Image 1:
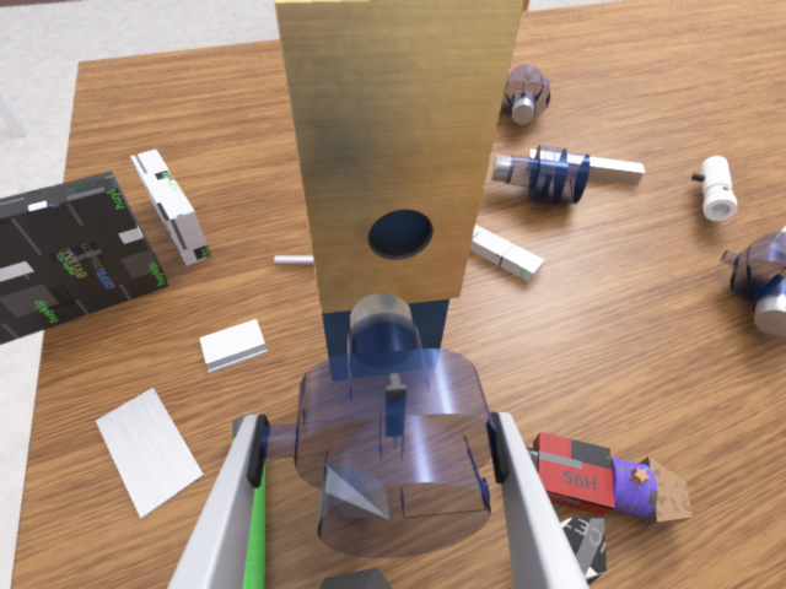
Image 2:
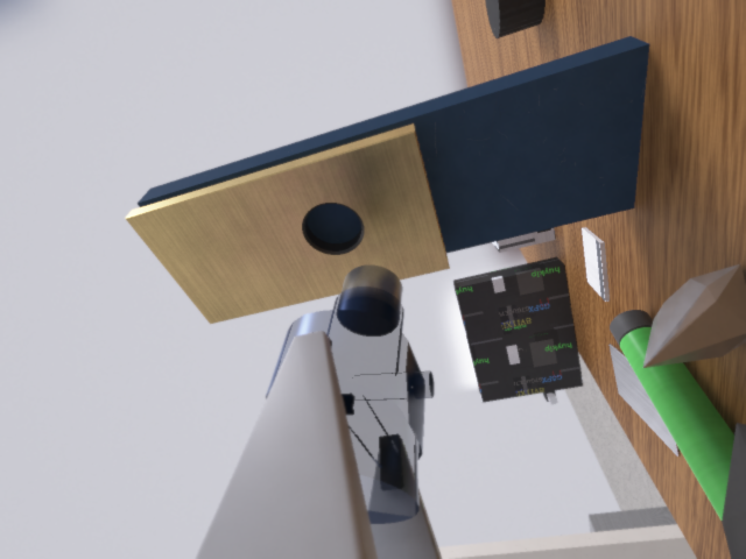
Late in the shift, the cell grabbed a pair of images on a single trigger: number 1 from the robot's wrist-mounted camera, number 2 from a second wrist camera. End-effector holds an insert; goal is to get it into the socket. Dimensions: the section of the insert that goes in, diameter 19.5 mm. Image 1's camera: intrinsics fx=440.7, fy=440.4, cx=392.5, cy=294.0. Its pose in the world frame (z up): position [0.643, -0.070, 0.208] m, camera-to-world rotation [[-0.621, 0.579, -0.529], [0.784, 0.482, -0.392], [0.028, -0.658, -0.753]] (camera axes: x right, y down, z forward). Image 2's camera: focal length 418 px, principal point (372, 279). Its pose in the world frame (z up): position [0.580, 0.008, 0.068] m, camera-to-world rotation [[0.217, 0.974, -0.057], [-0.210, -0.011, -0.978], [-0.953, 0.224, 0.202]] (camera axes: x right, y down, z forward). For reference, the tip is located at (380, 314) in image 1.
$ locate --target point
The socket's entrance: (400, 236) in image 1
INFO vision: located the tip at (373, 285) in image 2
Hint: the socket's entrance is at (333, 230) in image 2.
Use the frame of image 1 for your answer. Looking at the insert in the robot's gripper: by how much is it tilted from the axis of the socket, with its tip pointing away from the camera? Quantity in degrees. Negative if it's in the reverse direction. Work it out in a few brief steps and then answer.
Tip at (380, 314)
50 mm back along its center line: (397, 457)
If it were straight, that would be at (410, 468)
The difference has a component of 11.4 px towards the camera
At about 1.46 px/mm, that's 11.4 / 1.46 = 7.8 mm
Its rear end leans asin(7.8 / 50) = 9° that way, so its tip points away from the camera
So: 9

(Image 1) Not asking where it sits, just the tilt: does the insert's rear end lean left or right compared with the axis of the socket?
Left

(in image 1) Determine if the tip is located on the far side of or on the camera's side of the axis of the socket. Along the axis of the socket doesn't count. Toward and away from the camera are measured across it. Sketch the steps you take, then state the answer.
Image 1: tip at (380, 314), socket at (400, 236)
Image 2: tip at (373, 285), socket at (333, 230)
Let g be the gap along the axis, d the offset away from image 1's camera, and s the offset to the right in image 1
s ≈ -12.6 mm
In image 1 it looks 22.6 mm out along the axis: 0.68 g + 0.73 d + 0.04 s = 22.6
In image 2 it looks 15.7 mm out along the axis: 0.55 g - 0.52 d - 0.65 s = 15.7
Solving: g = 23.2 mm, d = 10.1 mm
So: Far side

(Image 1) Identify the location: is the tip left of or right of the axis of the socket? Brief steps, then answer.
Tip at (380, 314), socket at (400, 236)
Gap along the axis ≈ 23.2 mm
Pushed straight in, it lands at (370, 264)
Its miss has a component of 35.9 px left
Scale that way ≈ 2.86 px/mm
Offset = 35.9 / 2.86 = 12.6 mm
So: Left
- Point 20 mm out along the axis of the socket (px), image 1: (412, 278)
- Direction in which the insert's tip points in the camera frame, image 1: [-0.10, -0.65, 0.76]
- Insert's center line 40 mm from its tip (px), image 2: (354, 394)
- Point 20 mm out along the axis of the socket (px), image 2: (327, 263)
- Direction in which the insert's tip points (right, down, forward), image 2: [0.13, -0.72, 0.68]
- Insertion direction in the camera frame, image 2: [0.01, -0.64, 0.77]
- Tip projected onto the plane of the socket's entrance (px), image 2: (374, 244)
